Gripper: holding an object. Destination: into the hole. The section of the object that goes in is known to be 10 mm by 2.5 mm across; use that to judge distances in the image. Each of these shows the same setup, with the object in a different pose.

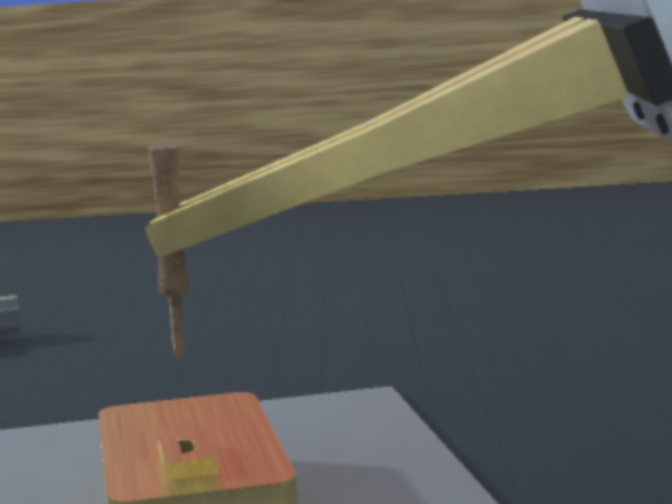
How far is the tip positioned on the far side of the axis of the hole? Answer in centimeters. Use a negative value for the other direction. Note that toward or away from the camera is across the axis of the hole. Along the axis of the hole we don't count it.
0.03
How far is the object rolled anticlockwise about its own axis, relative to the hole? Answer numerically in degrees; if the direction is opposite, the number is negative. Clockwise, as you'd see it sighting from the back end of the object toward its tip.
0.0

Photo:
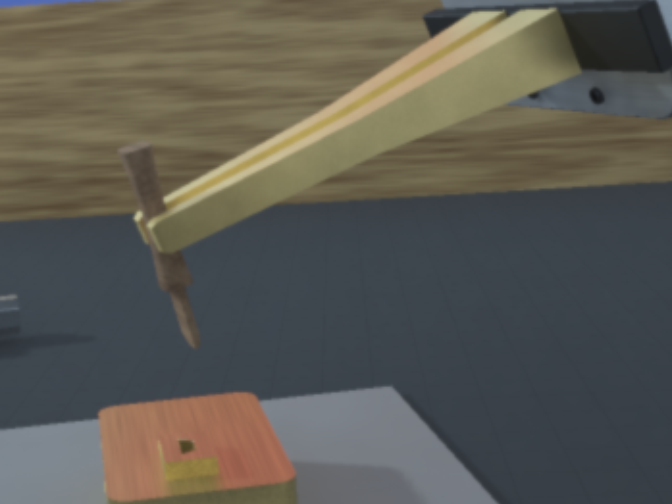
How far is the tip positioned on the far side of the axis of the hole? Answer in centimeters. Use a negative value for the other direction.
0.28
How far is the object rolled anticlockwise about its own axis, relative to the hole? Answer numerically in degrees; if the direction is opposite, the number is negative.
10.7

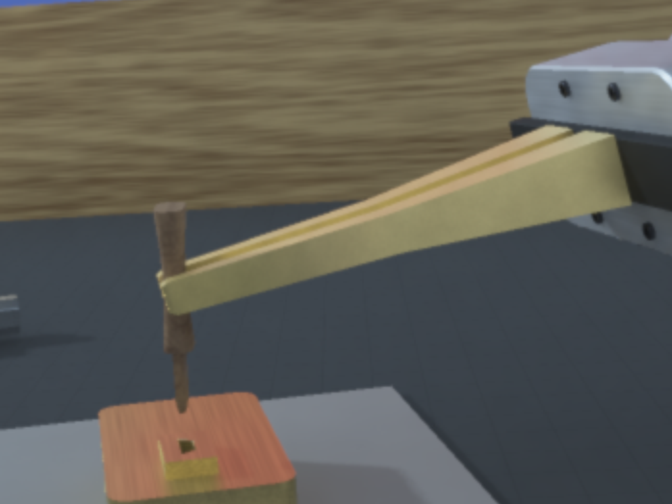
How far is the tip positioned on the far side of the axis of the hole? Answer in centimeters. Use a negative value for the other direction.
0.50
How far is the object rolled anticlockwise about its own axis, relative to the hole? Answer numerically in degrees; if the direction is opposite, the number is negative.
-12.5

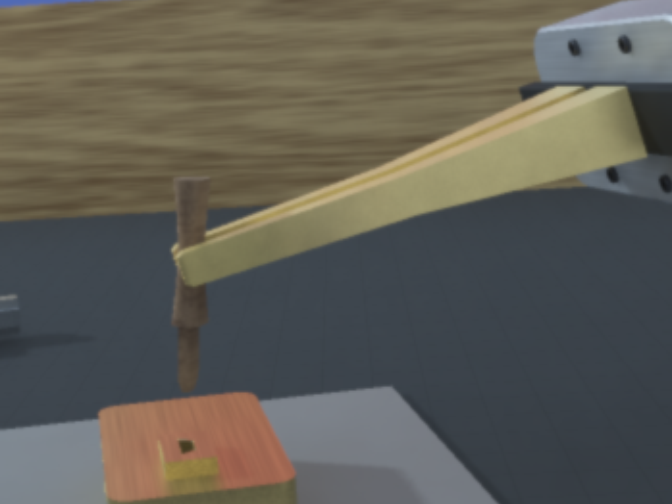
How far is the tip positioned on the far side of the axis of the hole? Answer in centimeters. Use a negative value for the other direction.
-0.16
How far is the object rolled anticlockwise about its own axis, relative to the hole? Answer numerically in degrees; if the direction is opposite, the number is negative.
-26.9

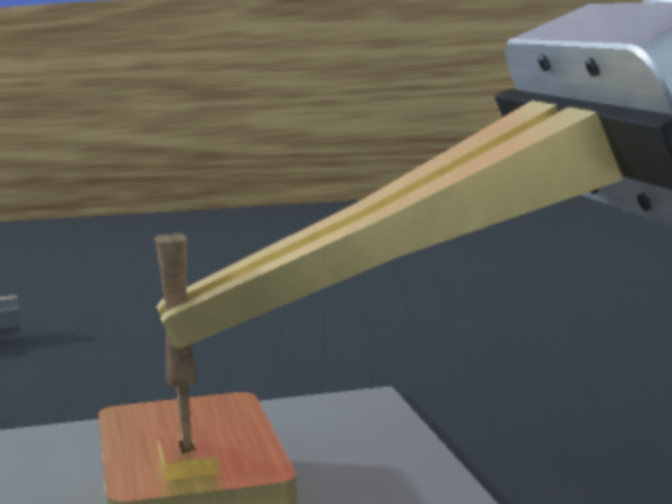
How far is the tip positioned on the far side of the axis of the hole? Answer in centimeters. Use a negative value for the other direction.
0.00
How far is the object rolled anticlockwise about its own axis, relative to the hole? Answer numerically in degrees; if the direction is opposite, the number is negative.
0.0

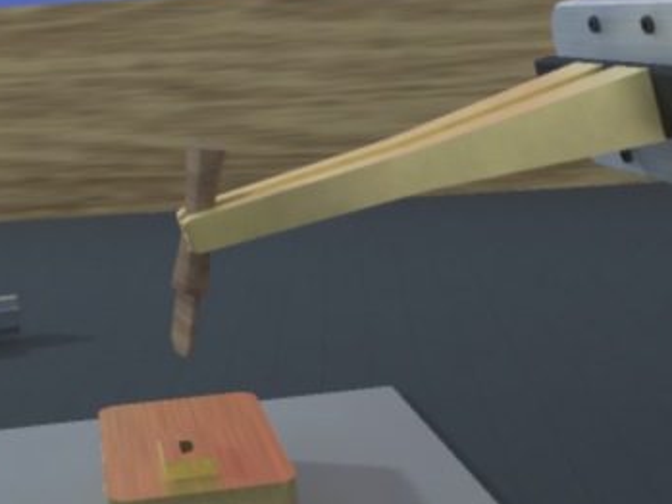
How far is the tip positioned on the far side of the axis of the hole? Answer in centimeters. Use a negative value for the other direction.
-0.18
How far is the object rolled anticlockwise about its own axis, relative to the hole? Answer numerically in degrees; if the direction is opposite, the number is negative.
21.0

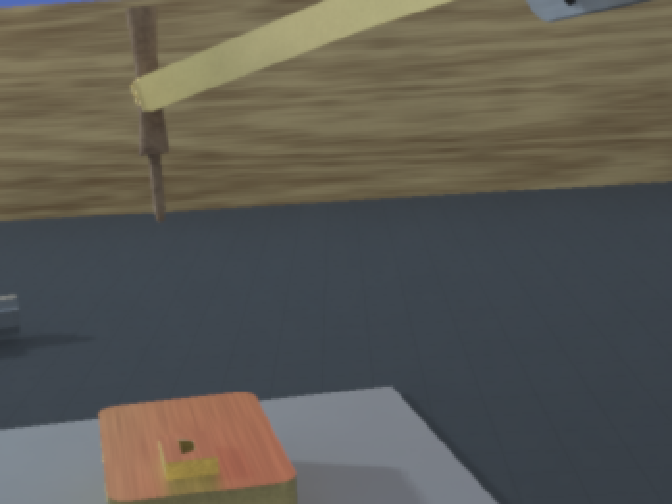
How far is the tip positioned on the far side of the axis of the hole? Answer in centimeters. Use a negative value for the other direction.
0.16
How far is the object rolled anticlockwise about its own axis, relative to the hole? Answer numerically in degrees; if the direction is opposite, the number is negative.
0.0
